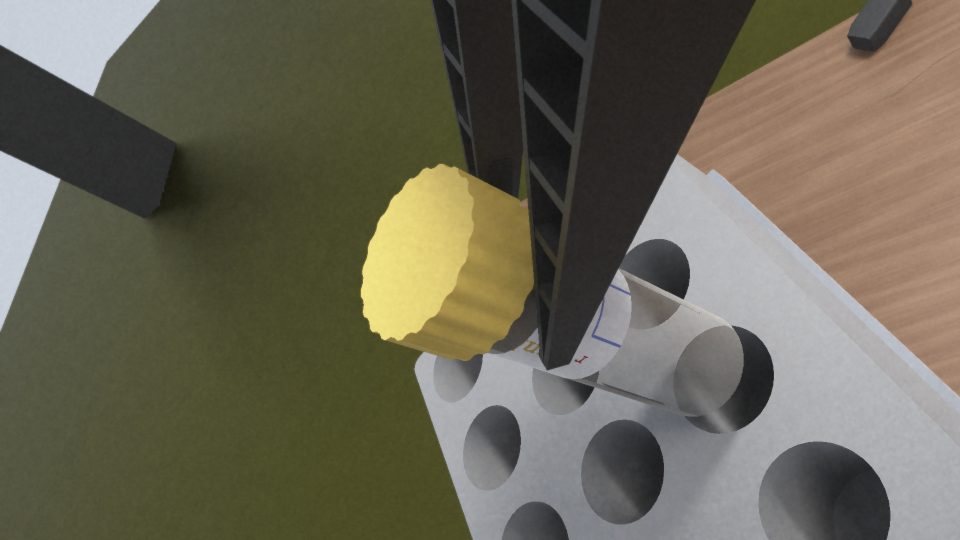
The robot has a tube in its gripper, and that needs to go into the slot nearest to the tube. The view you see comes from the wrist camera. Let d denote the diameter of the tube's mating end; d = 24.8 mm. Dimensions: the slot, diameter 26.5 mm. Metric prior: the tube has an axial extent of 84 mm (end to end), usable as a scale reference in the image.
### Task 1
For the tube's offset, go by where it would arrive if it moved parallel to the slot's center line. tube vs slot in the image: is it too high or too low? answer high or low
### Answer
high

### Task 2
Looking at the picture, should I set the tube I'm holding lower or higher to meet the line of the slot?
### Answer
lower

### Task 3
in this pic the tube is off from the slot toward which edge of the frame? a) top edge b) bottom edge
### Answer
a

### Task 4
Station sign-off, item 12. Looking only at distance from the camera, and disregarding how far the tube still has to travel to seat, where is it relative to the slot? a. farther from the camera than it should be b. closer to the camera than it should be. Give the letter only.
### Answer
a

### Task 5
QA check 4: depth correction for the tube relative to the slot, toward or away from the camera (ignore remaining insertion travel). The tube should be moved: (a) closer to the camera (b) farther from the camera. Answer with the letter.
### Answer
a

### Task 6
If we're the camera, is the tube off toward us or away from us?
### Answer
away from us
